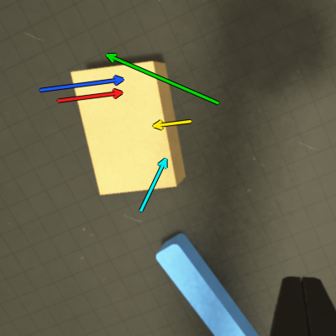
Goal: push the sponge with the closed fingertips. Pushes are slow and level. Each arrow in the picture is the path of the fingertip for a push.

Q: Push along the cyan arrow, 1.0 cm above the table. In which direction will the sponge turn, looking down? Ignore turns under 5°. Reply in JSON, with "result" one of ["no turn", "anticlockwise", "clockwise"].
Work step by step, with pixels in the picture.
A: The push goes from (141, 210) to (165, 159).
In the picture, it goes mostly up.
The center of mass is at (132, 128).
The push's line passes right of the center of mass.
Pushing up, right of the center of mass, turns it counterclockwise.
Answer: {"result": "anticlockwise"}
